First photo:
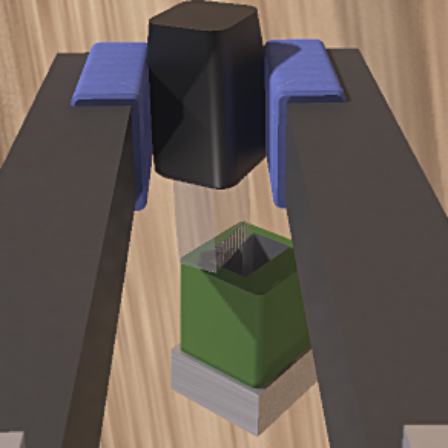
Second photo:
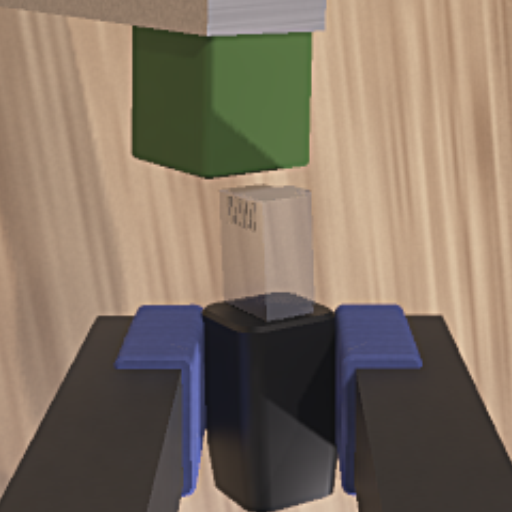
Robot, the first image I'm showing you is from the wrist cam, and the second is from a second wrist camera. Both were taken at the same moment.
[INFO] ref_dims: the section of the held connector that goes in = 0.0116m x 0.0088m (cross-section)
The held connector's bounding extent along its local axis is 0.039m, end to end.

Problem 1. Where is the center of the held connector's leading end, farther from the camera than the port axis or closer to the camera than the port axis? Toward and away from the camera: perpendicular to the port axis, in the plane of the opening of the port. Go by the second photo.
Closer

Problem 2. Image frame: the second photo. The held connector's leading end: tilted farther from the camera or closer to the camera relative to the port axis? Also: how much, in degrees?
2.3 deg farther

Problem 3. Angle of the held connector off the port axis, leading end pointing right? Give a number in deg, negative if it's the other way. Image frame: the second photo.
-3.3

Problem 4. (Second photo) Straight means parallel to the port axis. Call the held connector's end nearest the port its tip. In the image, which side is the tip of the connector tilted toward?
Left

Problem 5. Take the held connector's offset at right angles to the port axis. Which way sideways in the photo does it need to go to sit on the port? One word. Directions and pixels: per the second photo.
left

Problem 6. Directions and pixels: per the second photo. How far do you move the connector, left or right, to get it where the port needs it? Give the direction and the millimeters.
5.6 mm left

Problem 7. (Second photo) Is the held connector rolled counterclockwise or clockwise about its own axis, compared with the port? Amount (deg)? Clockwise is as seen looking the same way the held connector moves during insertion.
9.8 deg counterclockwise
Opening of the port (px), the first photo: (250, 253)
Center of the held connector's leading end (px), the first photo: (215, 250)
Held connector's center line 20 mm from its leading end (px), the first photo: (209, 134)
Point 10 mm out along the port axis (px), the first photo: (251, 198)
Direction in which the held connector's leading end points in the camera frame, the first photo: [0.05, 0.94, 0.34]
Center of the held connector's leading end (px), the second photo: (263, 192)
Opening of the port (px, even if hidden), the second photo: (219, 161)
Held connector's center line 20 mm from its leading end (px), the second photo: (268, 346)
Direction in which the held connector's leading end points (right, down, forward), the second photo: [-0.03, -0.99, -0.14]
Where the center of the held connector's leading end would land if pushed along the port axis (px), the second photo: (263, 168)
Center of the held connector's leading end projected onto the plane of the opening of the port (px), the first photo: (215, 266)
